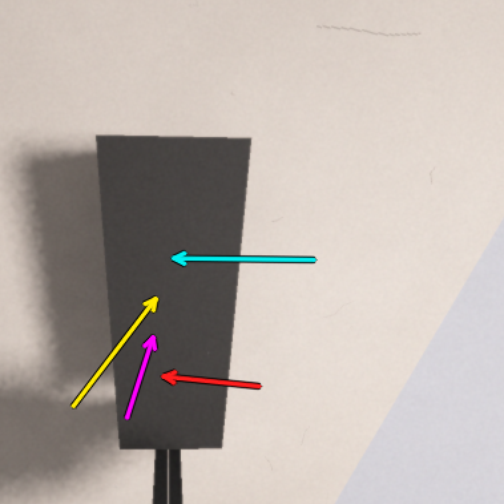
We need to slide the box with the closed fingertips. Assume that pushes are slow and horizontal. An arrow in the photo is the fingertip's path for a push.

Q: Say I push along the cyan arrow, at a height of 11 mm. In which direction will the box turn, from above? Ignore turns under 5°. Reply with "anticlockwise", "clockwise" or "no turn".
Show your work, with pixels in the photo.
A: The push goes from (314, 259) to (173, 258).
In the photo, it goes mostly left.
The center of mass is at (171, 295). Projected to the push's height, it's at (171, 283).
The push's line passes above the center of mass.
Pushing left, above the center of mass, turns it counterclockwise.
Answer: anticlockwise
